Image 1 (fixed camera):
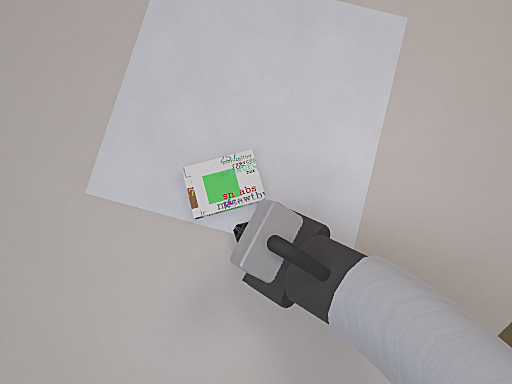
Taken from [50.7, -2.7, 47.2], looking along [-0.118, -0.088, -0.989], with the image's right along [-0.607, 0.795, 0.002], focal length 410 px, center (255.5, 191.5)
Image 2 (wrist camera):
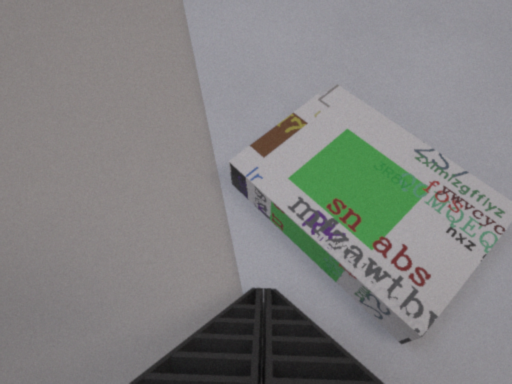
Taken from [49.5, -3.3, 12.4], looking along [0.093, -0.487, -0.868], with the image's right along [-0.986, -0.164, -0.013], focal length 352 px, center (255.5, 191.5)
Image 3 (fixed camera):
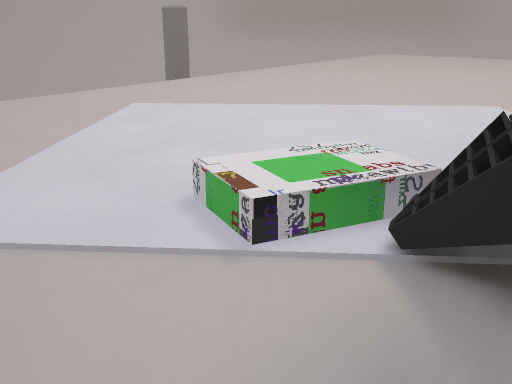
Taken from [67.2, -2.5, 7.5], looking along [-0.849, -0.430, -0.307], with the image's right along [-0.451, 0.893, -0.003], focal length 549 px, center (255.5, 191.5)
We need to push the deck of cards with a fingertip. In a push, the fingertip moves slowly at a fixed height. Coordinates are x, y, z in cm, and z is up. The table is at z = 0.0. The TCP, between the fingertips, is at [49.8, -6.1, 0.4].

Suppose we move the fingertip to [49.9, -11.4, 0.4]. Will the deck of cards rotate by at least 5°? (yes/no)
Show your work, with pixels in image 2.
The push goes from [263, 297] to [281, 166].
In image 2, it goes mostly up.
The center of mass is at [363, 195]. Projected to the push's height, it's at [360, 200].
The push's line passes left of the center of mass.
Pushing up, left of the center of mass, turns it clockwise.
Answer: yes
